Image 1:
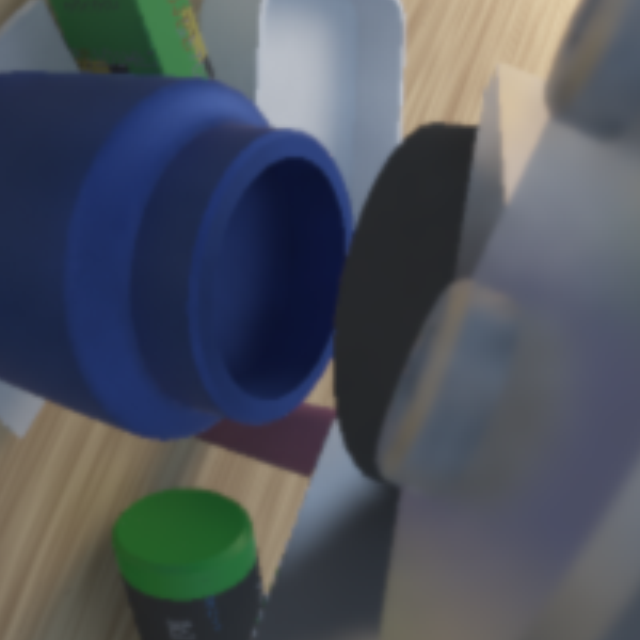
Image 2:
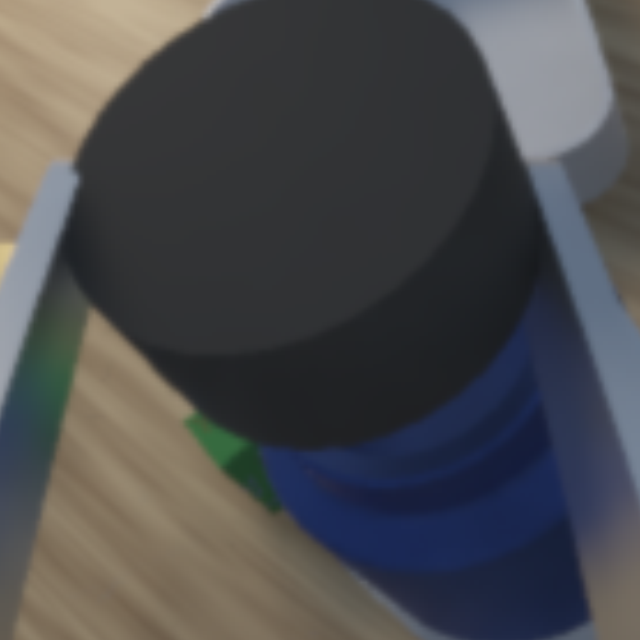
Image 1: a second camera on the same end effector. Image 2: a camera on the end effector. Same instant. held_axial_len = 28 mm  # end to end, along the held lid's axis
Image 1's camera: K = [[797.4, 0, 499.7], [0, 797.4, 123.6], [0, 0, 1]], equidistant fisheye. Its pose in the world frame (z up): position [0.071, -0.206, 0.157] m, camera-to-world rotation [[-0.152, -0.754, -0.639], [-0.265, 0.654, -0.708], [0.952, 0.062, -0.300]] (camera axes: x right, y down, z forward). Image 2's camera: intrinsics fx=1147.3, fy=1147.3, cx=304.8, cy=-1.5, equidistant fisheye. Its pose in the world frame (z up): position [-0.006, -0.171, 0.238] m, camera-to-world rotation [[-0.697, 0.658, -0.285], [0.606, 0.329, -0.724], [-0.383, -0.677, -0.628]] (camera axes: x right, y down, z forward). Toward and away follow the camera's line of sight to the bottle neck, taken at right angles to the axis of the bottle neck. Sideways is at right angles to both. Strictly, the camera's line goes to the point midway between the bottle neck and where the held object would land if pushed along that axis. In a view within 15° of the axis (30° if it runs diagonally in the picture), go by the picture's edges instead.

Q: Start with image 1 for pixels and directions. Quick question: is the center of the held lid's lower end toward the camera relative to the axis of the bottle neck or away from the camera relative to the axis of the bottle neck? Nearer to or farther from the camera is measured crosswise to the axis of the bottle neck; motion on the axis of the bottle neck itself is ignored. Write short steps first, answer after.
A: Image 1: leading end at (420, 304), bottle neck at (287, 279)
Image 2: leading end at (339, 262), bottle neck at (402, 331)
Let g be the gap along the axis, d the offset away from image 1's camera, and s the offset downward in image 1
s ≈ 0.4 mm
In image 1 it looks 21.8 mm out along the axis: 0.85 g + 0.52 d = 21.8
In image 2 it looks -1.8 mm across the axis (right is positive): 0.67 d + 0.75 s = -1.8
Solving: g = 27.6 mm, d = -3.1 mm
=> Toward
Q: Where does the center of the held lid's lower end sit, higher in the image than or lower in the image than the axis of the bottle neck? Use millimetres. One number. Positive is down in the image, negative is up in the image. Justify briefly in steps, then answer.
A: Leading end at (420, 304), bottle neck at (287, 279)
Gap along the axis ≈ 27.4 mm
Pushed straight on, it lands at (278, 280)
Its miss has a component of 2.4 px down in the image
Scale that way ≈ 5.56 px/mm
Offset = 2.4 / 5.56 = 0.4 mm
=> +0.4
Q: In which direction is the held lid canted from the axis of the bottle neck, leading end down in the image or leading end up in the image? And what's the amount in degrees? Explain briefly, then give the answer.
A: Leading end at (420, 304)
10 mm back along its center line: (478, 314)
If it were straight, that would be at (478, 312)
The difference has a component of 1.4 px down in the image
At about 6.24 px/mm, that's 1.4 / 6.24 = 0.2 mm
Its back end leans asin(0.2 / 10) = 1° that way, so its leading end points up in the image
=> Up, 1 deg
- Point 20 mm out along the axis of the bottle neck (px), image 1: (387, 296)
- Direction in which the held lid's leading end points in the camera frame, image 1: [-0.95, -0.09, 0.29]
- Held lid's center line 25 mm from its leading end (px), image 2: (274, 160)
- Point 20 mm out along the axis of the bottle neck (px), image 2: (359, 269)
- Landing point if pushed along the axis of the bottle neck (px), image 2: (401, 348)
